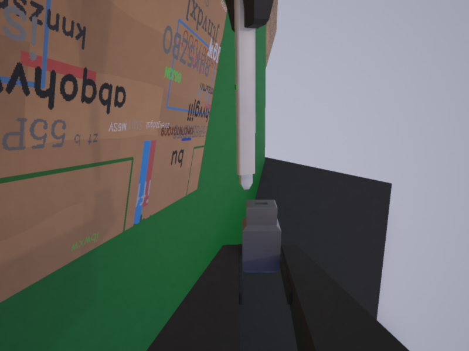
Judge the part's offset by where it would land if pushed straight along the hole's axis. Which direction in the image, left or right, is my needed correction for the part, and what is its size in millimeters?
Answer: Right, 5.8 mm

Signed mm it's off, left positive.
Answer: 5.8 mm

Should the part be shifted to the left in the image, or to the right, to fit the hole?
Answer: It should be shifted to the right.
